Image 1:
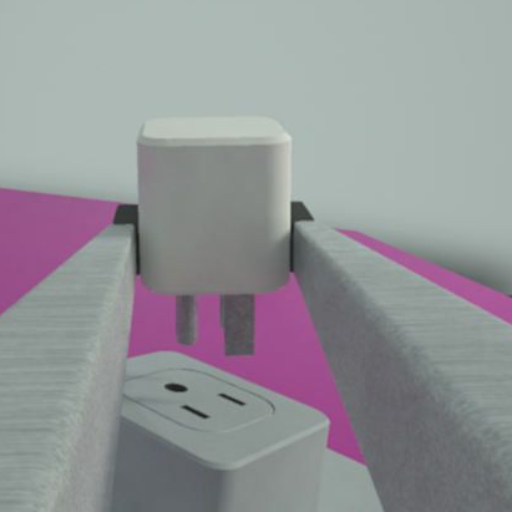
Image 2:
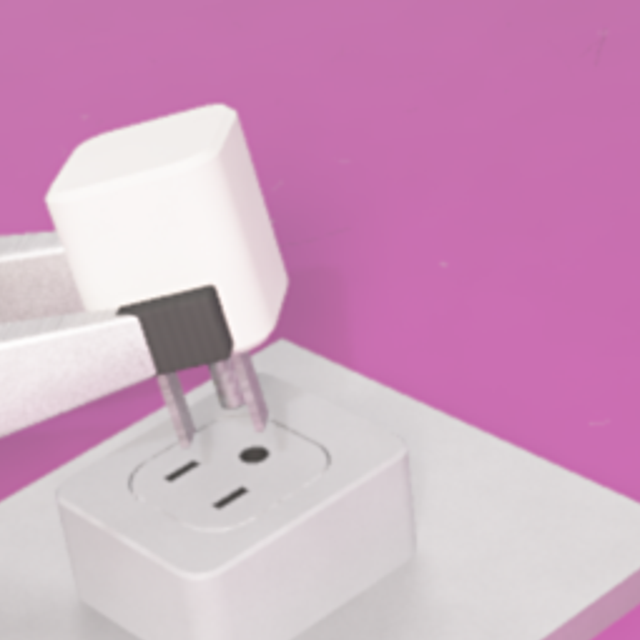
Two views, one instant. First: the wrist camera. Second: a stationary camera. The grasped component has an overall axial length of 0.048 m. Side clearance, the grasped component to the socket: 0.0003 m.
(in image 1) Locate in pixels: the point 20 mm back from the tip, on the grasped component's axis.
(212, 255)
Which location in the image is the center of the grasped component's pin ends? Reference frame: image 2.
(230, 419)
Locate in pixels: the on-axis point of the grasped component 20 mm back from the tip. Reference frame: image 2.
(194, 311)
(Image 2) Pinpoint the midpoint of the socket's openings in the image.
(228, 470)
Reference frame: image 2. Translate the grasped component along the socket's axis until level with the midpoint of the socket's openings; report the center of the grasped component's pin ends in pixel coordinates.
(239, 478)
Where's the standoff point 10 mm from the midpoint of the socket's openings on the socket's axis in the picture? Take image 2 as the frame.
(220, 422)
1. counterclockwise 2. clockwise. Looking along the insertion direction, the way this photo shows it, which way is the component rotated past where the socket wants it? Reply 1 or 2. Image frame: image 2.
1
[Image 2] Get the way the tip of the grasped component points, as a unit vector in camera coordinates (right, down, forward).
[0.31, 0.85, 0.42]
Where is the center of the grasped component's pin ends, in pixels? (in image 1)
(213, 341)
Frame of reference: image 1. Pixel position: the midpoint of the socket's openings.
(195, 397)
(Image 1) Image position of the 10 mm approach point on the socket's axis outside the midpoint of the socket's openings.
(201, 351)
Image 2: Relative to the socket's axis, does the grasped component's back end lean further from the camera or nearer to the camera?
further
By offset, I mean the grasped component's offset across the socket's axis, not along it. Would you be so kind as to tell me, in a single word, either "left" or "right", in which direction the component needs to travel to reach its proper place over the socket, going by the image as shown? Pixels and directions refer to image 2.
left
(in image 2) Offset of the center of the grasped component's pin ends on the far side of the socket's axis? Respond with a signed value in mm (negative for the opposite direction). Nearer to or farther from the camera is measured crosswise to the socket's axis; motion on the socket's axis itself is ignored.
-2.8
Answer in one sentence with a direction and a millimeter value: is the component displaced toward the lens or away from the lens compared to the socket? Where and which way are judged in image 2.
It is displaced 2.8 mm toward the lens.
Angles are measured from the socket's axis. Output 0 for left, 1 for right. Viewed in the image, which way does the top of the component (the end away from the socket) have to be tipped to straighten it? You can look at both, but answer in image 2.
1
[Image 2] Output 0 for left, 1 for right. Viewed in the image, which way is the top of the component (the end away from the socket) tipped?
0
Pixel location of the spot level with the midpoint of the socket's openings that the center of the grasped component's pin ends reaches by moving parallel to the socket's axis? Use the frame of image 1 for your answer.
(206, 394)
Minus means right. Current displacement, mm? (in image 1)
-2.2 mm
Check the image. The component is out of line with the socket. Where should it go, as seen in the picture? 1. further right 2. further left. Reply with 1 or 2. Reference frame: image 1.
2
